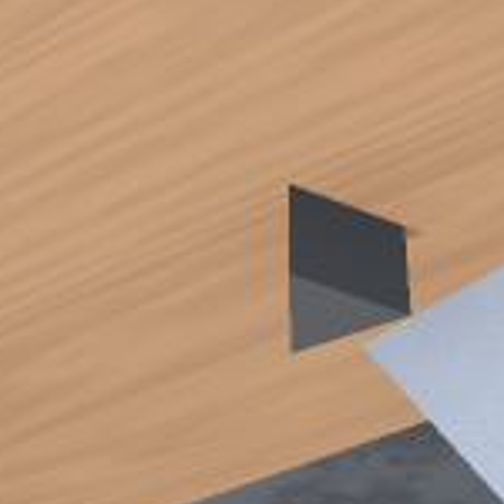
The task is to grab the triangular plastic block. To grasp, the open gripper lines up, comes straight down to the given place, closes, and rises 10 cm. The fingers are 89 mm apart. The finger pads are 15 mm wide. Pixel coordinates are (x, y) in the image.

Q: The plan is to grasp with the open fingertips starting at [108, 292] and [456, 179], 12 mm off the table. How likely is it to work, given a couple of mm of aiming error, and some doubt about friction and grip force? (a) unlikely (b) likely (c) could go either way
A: c
